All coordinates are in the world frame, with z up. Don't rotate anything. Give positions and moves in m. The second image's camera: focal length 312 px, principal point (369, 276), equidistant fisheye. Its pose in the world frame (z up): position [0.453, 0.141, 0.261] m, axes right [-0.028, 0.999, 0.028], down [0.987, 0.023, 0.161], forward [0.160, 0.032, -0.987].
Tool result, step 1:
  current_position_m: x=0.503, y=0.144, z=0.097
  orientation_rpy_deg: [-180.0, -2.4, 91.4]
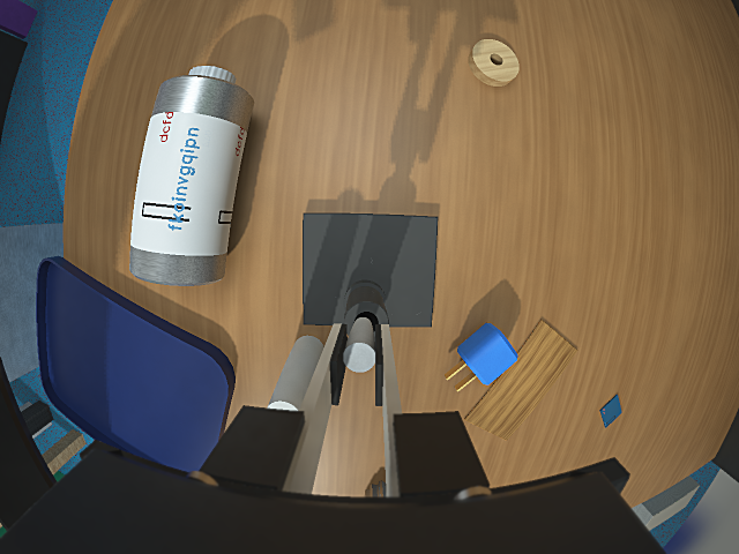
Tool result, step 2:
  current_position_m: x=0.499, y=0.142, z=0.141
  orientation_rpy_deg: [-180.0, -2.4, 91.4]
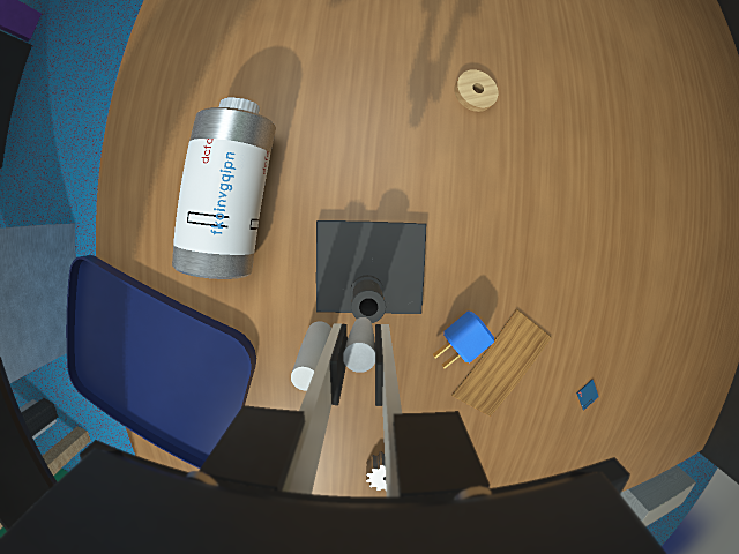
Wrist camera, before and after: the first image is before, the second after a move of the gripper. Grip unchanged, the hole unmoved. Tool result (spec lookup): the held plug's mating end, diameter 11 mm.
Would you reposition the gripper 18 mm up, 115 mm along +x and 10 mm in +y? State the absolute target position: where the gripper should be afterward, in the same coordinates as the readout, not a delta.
x=0.614, y=0.152, z=0.159
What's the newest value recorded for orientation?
[-180.0, -2.4, 91.4]
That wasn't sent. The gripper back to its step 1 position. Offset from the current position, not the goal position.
x=0.004, y=0.002, z=-0.044
